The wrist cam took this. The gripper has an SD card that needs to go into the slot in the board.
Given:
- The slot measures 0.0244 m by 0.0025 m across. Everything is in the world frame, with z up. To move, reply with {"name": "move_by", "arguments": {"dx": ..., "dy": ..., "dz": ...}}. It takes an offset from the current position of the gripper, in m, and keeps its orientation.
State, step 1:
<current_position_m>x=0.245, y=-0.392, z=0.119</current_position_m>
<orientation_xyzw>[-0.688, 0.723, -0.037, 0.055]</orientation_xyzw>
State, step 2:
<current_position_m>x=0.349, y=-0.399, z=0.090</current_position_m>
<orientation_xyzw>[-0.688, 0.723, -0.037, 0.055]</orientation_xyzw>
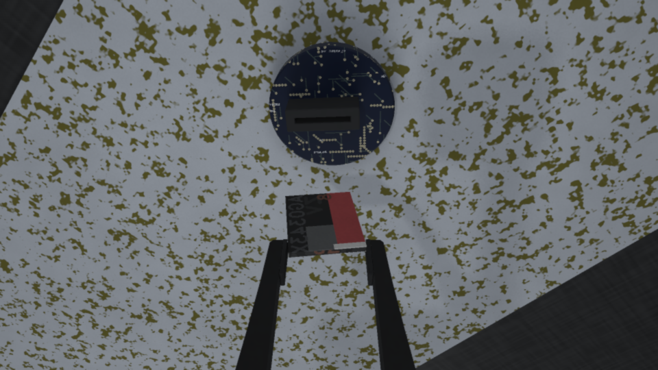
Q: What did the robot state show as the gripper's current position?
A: x=0.349, y=-0.399, z=0.090
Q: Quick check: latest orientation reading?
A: [-0.688, 0.723, -0.037, 0.055]
